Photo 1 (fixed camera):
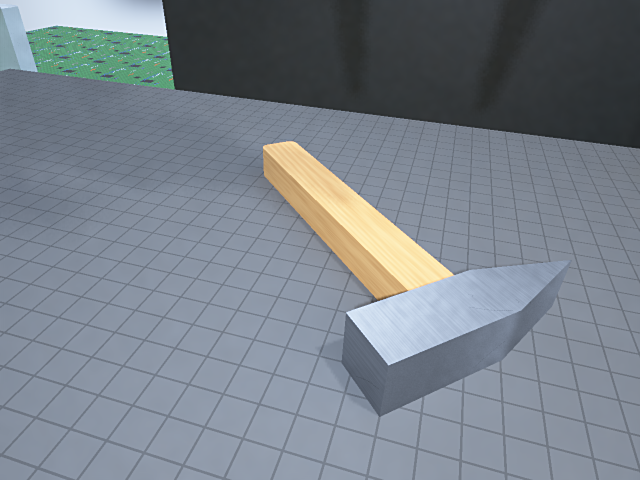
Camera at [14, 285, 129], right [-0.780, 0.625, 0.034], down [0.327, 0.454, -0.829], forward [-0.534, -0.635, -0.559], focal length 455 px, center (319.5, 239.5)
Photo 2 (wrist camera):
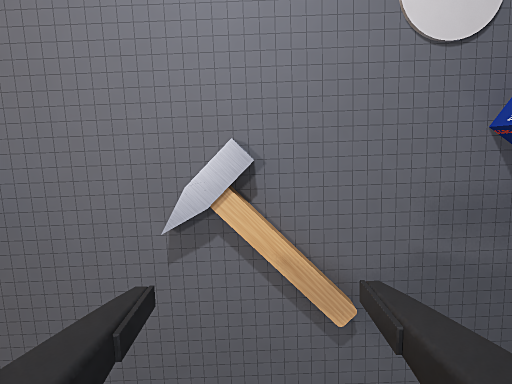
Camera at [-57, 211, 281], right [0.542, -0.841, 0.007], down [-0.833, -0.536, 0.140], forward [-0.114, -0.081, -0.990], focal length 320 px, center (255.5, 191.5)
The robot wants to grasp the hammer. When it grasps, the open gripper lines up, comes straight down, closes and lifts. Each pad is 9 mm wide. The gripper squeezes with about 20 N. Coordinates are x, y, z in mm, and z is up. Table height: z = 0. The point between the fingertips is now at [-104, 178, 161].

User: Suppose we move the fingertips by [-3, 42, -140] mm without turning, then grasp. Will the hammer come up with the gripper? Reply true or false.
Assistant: true

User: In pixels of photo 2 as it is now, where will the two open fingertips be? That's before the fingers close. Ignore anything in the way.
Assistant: [161, 193] and [259, 190]

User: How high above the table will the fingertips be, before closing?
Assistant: 21 mm

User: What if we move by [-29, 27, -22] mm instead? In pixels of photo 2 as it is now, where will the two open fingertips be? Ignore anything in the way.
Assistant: [88, 293] and [261, 289]

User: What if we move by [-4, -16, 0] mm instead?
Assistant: [183, 323] and [384, 318]

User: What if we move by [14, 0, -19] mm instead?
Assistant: [184, 251] and [363, 246]

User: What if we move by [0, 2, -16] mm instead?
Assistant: [162, 277] and [343, 272]

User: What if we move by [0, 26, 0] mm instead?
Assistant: [98, 262] and [305, 257]

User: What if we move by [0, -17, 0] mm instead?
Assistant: [192, 317] and [394, 312]
